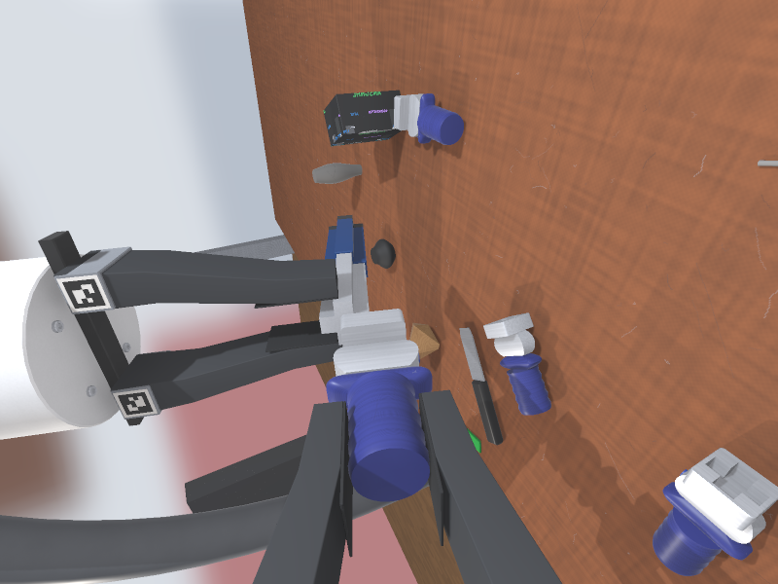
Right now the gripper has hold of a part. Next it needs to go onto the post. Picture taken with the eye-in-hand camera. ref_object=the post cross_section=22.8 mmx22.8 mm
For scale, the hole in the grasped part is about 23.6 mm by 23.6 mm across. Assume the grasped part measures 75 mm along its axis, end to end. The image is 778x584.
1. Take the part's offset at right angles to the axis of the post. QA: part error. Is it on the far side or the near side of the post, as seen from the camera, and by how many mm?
Far side, 6.6 mm

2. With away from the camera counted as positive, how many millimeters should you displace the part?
-6.6 mm

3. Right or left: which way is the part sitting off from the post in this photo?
right
